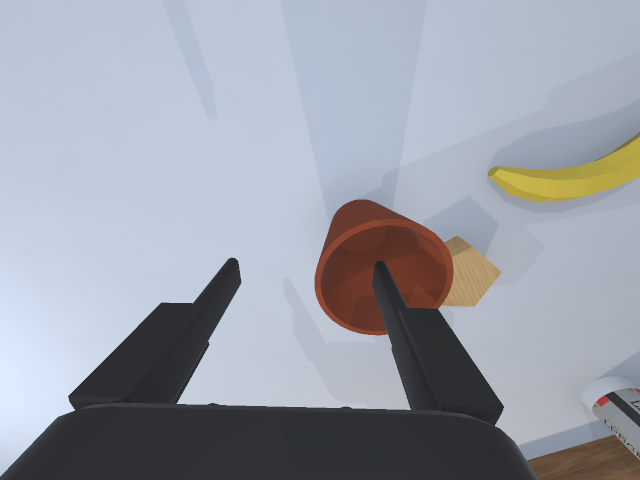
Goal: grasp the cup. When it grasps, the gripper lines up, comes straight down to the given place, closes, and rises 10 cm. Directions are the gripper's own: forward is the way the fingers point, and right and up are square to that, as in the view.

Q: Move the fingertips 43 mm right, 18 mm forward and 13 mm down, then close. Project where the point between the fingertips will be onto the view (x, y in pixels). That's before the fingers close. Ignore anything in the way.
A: (363, 276)

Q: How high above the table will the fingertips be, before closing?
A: 45 mm

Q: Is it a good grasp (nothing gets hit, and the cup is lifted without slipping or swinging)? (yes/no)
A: yes

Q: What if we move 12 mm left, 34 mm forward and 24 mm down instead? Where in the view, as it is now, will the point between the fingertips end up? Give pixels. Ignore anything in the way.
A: (295, 274)

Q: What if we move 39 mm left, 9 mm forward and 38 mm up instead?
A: (247, 214)

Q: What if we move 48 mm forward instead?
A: (310, 243)

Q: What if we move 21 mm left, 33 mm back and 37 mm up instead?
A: (256, 243)
